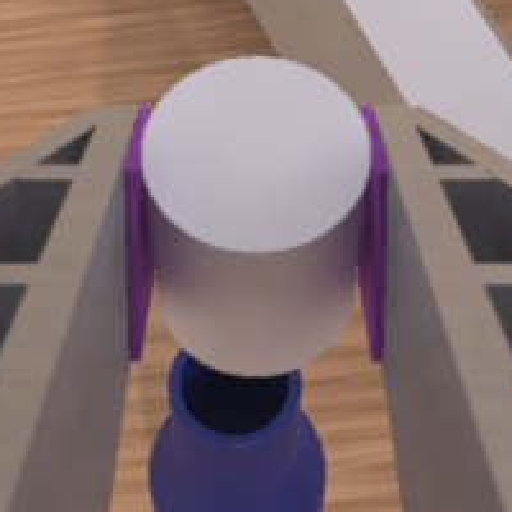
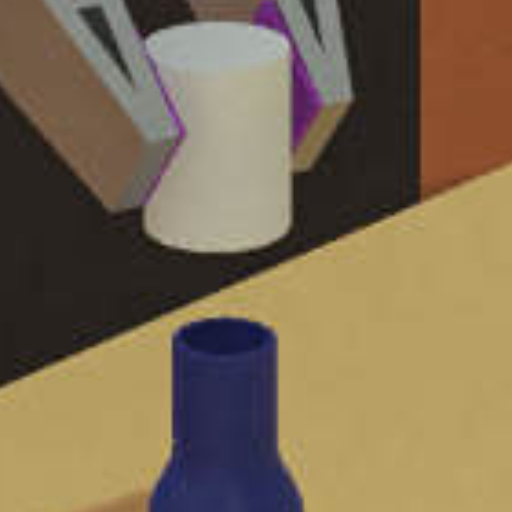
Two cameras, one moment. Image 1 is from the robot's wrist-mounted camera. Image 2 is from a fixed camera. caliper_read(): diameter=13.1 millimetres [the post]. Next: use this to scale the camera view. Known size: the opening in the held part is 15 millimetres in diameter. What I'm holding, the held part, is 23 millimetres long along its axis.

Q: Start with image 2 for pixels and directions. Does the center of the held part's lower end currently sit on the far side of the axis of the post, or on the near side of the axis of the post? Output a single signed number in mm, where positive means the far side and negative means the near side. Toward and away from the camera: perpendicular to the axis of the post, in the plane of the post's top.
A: -3.1
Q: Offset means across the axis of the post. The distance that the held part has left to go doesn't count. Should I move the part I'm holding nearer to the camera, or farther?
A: I should move it farther.
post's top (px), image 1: [234, 382]
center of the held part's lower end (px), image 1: [256, 285]
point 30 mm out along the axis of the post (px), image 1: [230, 235]
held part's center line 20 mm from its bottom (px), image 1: [256, 171]
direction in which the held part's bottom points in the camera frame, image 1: [0.00, 0.58, 0.82]
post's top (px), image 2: [224, 337]
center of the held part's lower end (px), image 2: [217, 225]
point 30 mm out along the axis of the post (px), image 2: [221, 109]
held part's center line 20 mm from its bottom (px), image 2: [215, 70]
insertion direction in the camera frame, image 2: [0.02, 0.93, 0.36]
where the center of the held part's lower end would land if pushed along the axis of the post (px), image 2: [219, 347]
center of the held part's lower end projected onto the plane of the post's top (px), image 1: [256, 359]
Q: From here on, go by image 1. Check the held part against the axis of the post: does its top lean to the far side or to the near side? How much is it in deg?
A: 0°
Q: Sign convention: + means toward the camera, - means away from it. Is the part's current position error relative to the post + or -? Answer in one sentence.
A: The error is -.
